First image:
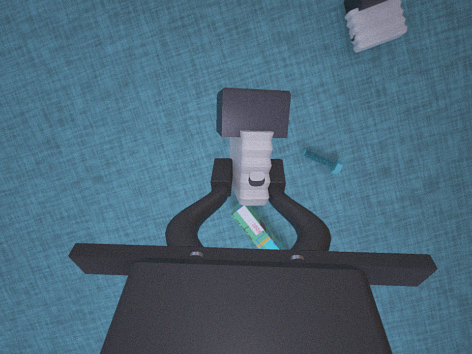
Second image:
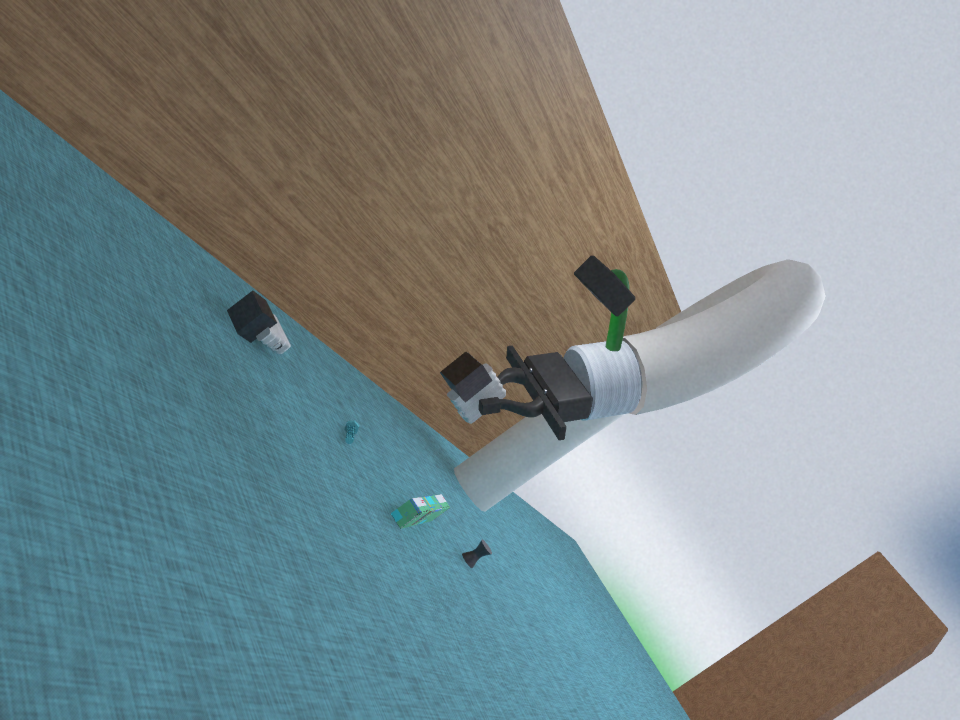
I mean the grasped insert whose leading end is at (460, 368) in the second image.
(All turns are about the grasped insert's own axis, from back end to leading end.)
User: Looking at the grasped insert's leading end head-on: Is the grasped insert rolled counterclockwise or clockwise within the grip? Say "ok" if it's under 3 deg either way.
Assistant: counterclockwise
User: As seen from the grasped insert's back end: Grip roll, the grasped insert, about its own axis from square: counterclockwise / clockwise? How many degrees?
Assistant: clockwise, 12 deg
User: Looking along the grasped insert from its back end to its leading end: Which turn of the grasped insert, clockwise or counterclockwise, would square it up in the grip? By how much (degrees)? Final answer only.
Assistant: counterclockwise, 12 deg
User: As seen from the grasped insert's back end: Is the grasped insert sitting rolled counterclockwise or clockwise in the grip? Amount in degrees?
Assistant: clockwise, 12 deg
